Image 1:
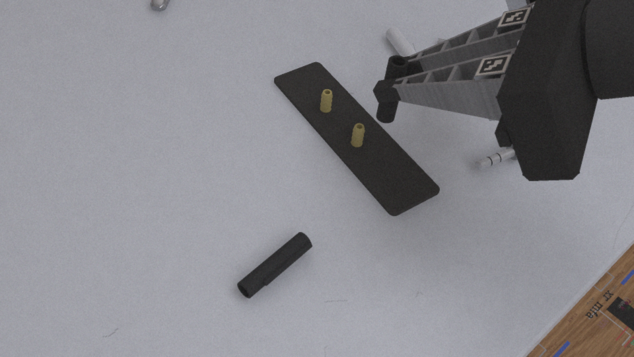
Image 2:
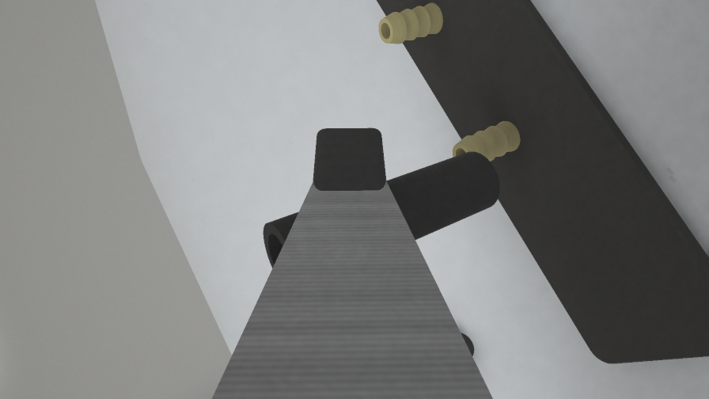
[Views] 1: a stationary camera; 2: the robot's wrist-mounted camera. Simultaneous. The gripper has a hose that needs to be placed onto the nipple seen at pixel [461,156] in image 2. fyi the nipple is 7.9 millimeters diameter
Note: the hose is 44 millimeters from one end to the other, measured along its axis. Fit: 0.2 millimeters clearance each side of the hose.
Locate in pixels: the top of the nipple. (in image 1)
[359, 126]
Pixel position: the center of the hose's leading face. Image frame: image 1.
[385, 117]
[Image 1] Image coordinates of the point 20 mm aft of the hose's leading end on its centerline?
[390, 92]
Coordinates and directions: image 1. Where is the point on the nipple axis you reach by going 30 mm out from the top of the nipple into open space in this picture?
[365, 92]
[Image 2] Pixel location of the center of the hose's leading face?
[477, 180]
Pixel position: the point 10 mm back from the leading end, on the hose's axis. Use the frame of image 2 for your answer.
[440, 194]
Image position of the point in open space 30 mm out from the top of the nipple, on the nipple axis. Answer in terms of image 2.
[354, 201]
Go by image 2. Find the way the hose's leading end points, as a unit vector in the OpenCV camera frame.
[0.83, -0.30, 0.46]
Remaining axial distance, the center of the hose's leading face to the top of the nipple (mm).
10 mm
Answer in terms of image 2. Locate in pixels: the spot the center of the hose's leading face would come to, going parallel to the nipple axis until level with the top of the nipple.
[511, 164]
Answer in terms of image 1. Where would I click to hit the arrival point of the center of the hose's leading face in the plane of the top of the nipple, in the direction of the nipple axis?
[382, 128]
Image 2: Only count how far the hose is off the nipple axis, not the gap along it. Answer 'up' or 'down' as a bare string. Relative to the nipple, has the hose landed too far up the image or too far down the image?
down
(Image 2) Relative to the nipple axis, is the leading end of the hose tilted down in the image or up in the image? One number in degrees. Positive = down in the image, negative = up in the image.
3
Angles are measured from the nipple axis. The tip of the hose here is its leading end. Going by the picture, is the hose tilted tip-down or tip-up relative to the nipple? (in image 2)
tip-down
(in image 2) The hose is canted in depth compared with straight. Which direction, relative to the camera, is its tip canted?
Away from the camera
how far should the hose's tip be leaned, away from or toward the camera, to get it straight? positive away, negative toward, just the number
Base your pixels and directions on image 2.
-3°
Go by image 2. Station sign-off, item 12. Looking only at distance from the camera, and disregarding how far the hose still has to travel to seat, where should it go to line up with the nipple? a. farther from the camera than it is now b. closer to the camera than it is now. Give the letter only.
a
